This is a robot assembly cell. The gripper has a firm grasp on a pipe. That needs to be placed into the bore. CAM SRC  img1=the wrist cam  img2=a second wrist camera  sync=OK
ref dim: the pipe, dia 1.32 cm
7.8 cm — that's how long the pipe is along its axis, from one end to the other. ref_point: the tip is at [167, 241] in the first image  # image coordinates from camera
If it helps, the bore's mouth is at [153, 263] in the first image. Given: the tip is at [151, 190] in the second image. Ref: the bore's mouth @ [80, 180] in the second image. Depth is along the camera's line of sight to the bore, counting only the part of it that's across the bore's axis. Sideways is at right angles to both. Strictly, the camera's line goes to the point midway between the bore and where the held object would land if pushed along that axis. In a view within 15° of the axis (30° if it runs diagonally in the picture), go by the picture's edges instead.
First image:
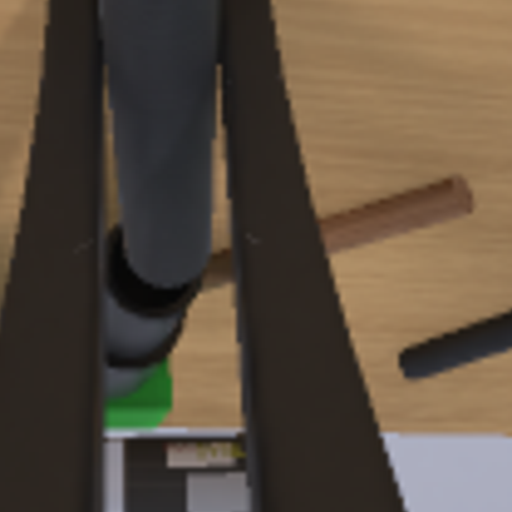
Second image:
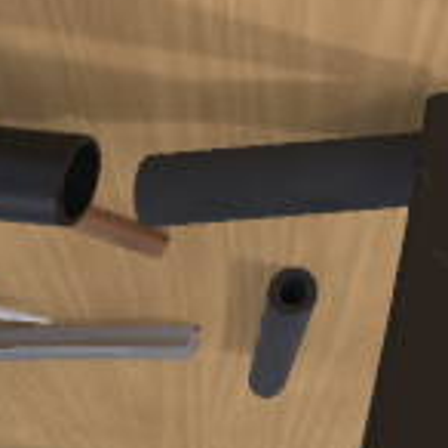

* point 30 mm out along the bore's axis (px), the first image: [191, 197]
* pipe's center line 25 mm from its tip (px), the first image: [165, 165]
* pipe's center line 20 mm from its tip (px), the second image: [257, 181]
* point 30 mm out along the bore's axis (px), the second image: [243, 196]
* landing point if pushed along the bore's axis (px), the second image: [79, 183]
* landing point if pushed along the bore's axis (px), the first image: [152, 267]
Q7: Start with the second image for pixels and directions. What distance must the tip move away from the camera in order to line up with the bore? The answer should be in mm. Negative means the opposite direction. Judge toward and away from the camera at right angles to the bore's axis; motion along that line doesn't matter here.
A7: 0.4
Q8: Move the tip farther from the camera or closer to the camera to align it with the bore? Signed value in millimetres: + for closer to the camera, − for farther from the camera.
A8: -0.4
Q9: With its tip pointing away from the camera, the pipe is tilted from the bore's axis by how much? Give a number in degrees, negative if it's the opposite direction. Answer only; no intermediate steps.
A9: 8.0
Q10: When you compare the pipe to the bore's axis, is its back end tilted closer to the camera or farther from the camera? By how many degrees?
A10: 8.0° closer
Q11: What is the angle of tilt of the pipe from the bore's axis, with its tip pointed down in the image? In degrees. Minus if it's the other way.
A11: 9.6
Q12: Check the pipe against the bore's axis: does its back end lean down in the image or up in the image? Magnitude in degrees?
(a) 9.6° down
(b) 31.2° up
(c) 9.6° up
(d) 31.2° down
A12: c
